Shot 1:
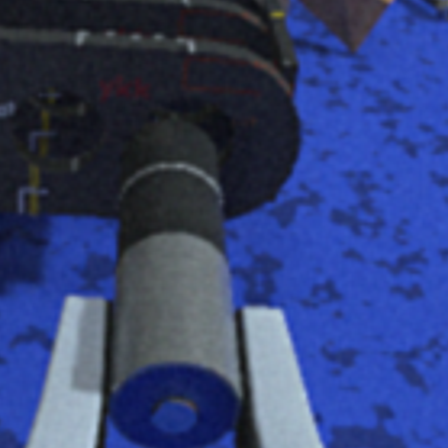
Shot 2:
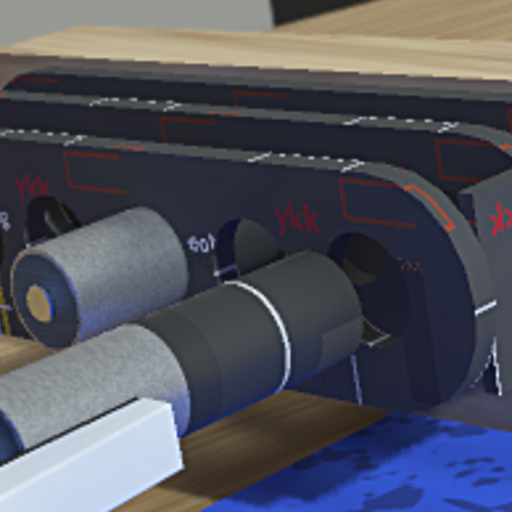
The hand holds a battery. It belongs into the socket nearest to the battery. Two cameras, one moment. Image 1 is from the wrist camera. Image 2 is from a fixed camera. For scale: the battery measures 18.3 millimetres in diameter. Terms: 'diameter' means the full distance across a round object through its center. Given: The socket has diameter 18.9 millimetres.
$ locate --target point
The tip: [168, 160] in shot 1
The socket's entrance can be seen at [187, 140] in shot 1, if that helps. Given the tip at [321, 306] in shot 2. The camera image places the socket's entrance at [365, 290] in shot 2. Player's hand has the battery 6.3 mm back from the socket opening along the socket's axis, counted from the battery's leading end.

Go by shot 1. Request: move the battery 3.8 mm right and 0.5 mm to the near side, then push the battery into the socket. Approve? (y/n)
Yes. It's already straight, so go ahead.
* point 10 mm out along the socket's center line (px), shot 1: [189, 167]
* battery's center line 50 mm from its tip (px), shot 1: [173, 337]
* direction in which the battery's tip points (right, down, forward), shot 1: [0.07, -0.55, 0.83]
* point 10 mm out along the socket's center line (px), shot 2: [321, 310]
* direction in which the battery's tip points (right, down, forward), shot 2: [0.65, -0.32, 0.69]
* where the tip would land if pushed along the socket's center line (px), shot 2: [349, 293]
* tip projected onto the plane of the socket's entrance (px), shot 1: [168, 143]
